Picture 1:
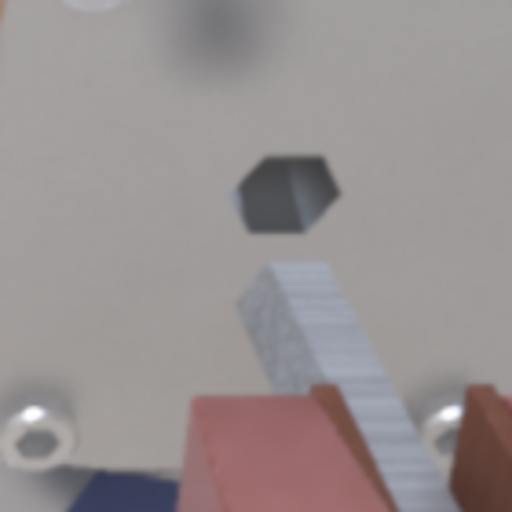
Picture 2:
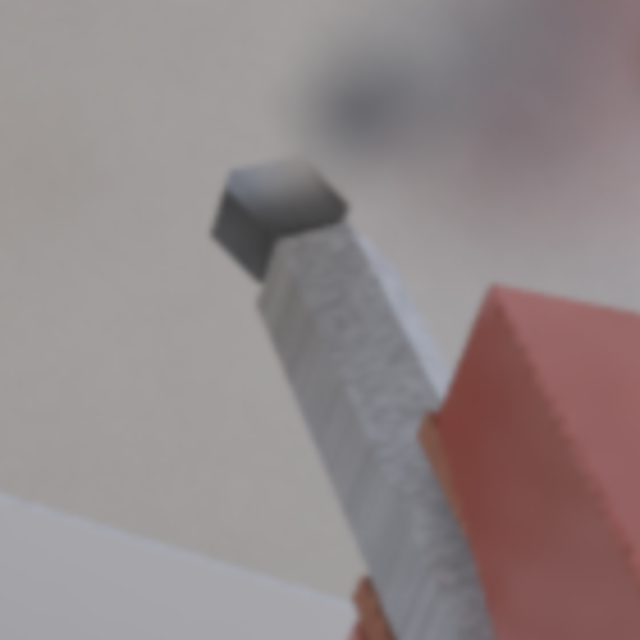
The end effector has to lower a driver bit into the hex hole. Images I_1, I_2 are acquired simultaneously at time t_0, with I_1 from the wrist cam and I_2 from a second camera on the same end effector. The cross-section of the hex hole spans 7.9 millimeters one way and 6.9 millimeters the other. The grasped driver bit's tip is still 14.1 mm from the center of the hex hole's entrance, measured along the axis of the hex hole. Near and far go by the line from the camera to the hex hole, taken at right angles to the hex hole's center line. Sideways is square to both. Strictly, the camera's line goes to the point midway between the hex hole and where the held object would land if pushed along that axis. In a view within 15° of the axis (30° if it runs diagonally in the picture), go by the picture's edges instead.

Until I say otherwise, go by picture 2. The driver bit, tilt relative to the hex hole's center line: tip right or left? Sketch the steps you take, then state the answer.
Tip at [322, 280]
30 mm back along its center line: [467, 583]
If it were straight, that would be at [274, 535]
The difference has a component of 200.4 px right
At about 24.74 px/mm, that's 200.4 / 24.74 = 8.1 mm
Its tail end leans asin(8.1 / 30) = 16° that way, so its tip points left
Final answer: left

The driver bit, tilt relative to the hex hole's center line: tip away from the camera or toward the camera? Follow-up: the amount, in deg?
toward, 2°

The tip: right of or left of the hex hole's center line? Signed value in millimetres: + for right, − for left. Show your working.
Tip at [322, 280], hex hole at [279, 220]
Gap along the axis ≈ 14.1 mm
Pushed straight in, it lands at [339, 190]
Its miss has a component of 53.1 px right
Scale that way ≈ 18.33 px/mm
Offset = 53.1 / 18.33 = 2.9 mm
Final answer: 2.9

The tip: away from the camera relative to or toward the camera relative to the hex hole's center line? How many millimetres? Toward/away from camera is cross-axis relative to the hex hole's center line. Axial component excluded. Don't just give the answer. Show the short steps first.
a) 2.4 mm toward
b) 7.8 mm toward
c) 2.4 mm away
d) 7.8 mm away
Picture 2: tip at [322, 280], hex hole at [279, 220]
Picture 1: tip at [288, 301], hex hole at [285, 194]
Let g be the gap along the axis, d the offset away from picture 2's camera, and s the offset to the right in picture 2
s ≈ 2.9 mm
In picture 2 it looks 2.5 mm out along the axis: 0.34 g + 0.94 d - 0.03 s = 2.5
In picture 1 it looks 6.7 mm out along the axis: 0.65 g + 0.19 d - 0.73 s = 6.7
Solving: g = 14.3 mm, d = -2.4 mm
Final answer: a

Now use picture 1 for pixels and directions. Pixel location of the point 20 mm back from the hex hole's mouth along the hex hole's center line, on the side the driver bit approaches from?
[338, 394]

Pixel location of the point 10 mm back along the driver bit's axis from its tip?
[324, 373]

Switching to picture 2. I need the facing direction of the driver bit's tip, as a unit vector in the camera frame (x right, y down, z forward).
[0.00, -0.52, 0.86]

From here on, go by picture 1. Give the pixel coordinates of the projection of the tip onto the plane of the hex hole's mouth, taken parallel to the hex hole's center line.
[253, 165]

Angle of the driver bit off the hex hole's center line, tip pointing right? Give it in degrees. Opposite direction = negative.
-6

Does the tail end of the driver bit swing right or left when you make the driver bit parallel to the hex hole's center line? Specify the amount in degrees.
left, 6°

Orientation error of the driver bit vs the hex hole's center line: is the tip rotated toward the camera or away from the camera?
away
